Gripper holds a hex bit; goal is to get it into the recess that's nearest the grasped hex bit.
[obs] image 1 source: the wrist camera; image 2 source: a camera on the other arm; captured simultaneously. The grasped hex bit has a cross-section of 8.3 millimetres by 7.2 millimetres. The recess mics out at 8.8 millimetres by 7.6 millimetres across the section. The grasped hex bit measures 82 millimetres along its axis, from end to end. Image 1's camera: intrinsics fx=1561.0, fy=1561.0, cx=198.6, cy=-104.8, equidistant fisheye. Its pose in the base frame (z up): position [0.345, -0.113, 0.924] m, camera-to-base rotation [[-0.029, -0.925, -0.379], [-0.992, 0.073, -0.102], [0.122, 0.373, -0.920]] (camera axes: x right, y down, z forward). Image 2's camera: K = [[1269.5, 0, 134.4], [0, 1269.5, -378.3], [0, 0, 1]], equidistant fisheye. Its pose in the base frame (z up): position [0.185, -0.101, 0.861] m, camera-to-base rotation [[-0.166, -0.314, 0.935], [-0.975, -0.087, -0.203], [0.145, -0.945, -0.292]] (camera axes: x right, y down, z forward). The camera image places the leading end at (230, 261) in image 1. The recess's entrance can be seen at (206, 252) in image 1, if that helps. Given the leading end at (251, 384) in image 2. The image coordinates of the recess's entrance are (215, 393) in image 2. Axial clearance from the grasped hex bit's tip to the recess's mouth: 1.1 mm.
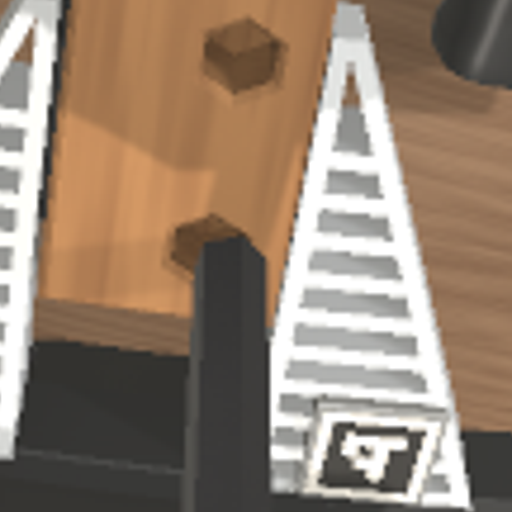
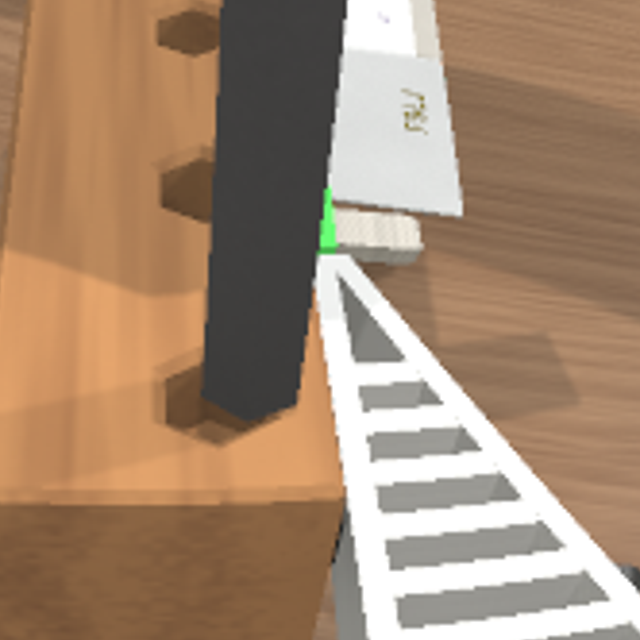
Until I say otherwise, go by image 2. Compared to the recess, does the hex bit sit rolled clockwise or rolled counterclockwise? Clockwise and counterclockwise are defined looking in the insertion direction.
clockwise

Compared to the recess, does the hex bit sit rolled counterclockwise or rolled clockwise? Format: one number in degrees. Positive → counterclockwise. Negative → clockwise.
-9
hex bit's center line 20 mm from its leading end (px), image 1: (228, 377)
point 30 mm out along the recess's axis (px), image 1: (200, 432)
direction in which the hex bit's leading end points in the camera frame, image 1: [0.03, -0.38, 0.92]
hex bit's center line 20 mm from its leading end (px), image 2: (268, 206)
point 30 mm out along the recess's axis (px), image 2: (233, 108)
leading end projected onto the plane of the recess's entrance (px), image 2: (250, 392)
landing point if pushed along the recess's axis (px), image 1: (230, 256)
